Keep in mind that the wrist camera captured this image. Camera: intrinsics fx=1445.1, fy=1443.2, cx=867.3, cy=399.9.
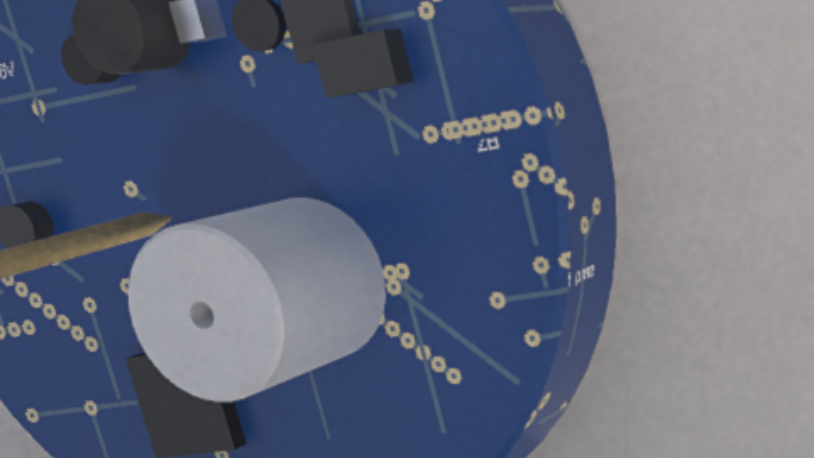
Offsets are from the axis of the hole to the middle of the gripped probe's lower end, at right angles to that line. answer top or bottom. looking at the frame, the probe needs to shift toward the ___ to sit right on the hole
bottom
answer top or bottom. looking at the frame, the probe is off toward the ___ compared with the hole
top
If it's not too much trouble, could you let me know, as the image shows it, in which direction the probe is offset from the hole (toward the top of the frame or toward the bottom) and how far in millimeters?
Toward the top of the frame, 8.4 mm
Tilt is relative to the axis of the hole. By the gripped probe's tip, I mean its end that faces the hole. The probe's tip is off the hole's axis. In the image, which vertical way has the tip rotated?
Up
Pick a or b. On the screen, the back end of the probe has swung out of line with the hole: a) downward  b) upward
a
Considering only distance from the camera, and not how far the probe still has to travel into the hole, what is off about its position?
It is too close to the camera
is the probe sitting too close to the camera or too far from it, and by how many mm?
too close to the camera, 2.3 mm
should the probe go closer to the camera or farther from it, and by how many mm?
farther from the camera, 2.3 mm
